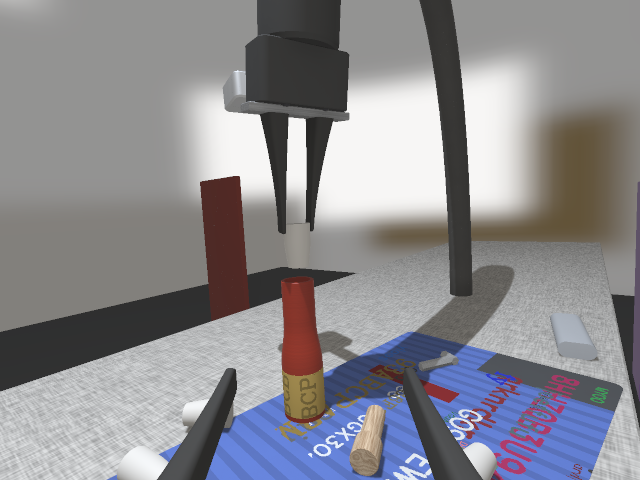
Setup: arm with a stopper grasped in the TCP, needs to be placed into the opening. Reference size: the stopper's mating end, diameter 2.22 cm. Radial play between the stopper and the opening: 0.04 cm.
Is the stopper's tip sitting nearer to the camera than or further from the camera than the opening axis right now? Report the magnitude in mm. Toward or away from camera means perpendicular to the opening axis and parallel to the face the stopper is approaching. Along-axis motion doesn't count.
Unclear from this view: somewhere between 5 mm nearer and 14 mm further. I'd look again from closer, or from another side.
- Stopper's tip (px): (298, 266)
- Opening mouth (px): (297, 279)
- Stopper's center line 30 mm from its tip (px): (296, 231)
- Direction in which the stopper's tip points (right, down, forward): [0.05, 0.99, 0.09]
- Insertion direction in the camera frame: [0.05, 0.99, 0.09]
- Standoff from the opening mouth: 11 mm
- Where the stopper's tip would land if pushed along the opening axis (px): (299, 279)
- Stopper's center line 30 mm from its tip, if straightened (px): (296, 231)
